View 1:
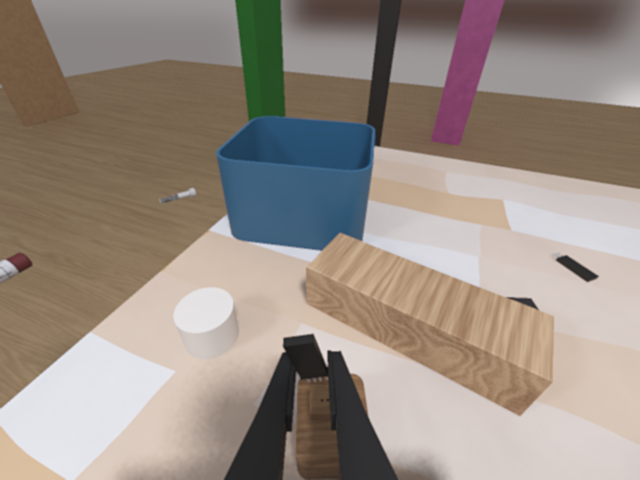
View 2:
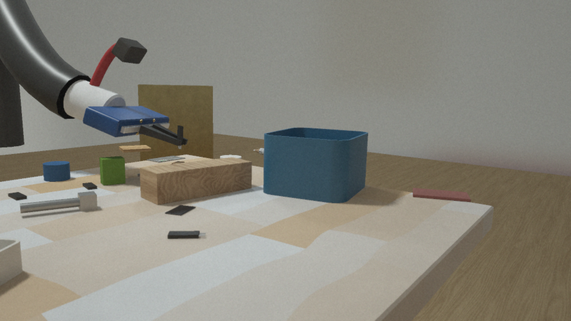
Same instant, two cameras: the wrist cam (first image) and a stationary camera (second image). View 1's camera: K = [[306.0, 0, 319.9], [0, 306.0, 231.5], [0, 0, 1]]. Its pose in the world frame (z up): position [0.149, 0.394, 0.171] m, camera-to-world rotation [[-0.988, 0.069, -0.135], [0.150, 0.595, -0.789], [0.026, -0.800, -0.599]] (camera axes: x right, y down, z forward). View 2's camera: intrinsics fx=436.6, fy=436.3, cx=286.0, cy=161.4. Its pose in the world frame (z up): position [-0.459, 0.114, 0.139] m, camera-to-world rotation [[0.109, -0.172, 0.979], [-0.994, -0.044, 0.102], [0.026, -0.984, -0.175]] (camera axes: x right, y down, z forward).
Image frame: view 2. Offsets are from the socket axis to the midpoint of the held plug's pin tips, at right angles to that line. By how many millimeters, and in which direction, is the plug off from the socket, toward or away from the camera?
5.7 mm away from the camera

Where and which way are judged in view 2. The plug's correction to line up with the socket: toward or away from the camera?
Toward

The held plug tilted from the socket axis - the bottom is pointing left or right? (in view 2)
left

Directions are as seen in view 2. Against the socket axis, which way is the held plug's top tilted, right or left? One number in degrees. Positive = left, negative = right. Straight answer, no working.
-3

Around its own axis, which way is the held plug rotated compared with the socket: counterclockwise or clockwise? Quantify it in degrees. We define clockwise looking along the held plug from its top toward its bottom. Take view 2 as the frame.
clockwise, 1 degree

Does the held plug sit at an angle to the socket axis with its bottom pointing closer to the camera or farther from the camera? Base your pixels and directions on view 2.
closer

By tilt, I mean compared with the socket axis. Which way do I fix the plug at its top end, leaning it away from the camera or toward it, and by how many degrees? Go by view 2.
Toward the camera, 13°

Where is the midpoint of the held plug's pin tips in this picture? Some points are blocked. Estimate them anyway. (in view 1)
[317, 380]

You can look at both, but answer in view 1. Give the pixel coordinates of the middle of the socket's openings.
[330, 399]

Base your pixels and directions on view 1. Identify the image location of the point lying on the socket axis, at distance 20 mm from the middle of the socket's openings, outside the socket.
[332, 377]

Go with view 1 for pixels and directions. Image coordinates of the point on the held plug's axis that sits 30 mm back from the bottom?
[300, 344]

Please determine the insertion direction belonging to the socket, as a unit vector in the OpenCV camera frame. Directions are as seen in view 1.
[-0.03, 0.80, 0.60]

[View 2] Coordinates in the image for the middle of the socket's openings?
[178, 162]

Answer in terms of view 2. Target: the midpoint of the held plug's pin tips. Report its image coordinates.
[179, 148]

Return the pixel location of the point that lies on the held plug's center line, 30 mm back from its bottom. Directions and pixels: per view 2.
[180, 128]

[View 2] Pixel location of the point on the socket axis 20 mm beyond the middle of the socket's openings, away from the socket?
[177, 148]

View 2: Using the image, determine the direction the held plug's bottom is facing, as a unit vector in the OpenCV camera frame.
[-0.01, 1.00, -0.06]

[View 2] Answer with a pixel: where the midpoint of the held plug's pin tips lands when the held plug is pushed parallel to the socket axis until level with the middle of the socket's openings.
[180, 161]

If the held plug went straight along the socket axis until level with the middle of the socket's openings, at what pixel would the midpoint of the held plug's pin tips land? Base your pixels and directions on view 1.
[316, 400]

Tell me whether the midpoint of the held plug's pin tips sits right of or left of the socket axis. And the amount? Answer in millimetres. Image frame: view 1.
left, 6.2 mm

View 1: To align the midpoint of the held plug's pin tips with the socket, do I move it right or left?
right

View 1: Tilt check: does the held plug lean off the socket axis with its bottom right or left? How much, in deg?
right, 13 degrees

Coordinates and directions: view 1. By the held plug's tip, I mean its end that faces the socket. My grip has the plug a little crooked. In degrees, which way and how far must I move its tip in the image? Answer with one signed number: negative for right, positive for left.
13°
